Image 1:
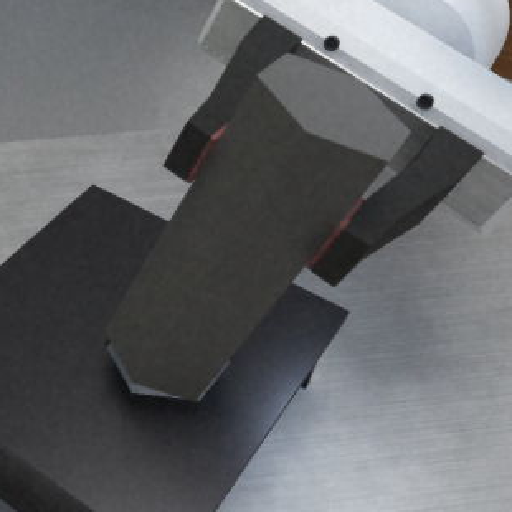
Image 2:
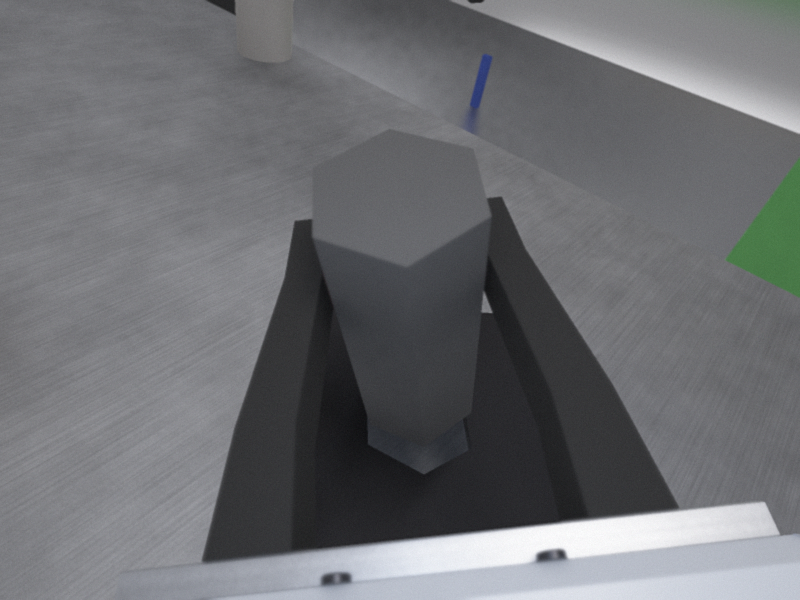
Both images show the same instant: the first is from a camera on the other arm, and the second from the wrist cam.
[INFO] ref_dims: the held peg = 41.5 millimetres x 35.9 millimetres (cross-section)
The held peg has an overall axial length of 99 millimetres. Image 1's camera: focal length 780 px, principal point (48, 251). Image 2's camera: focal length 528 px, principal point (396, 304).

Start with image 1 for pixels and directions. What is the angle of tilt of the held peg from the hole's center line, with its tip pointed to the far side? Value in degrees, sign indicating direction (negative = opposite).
-5

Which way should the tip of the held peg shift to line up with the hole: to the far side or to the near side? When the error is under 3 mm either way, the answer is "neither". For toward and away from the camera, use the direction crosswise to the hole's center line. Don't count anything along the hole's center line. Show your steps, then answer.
Image 1: tip at (164, 348), hole at (168, 350)
Image 2: tip at (417, 391), hole at (418, 420)
Let g be the gap along the axis, d the offset away from image 1's camera, and s the offset to the right in image 1
s ≈ -1.5 mm
In image 1 it looks 0.4 mm out along the axis: 0.61 g + 0.79 d = 0.4
In image 2 it looks 9.6 mm out along the axis: 0.6 g - 0.56 d - 0.57 s = 9.6
Solving: g = 8.7 mm, d = -6.2 mm
Answer: Far side

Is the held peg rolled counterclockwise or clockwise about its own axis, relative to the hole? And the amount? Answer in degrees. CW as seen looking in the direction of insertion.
Counterclockwise, 2°

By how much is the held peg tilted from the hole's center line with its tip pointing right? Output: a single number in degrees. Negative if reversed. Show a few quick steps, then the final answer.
Tip at (164, 348)
50 mm back along its center line: (237, 243)
If it were straight, that would be at (181, 238)
The difference has a component of 57.1 px right
At about 3.65 px/mm, that's 57.1 / 3.65 = 15.6 mm
Its tail end leans asin(15.6 / 50) = 18° that way, so its tip points left
Answer: -18
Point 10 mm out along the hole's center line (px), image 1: (171, 331)
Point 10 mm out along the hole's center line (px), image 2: (423, 404)
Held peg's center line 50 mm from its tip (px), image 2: (409, 317)
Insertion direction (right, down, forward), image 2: [-0.16, 0.73, 0.66]
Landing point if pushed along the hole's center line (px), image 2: (413, 406)
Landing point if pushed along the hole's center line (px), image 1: (161, 364)
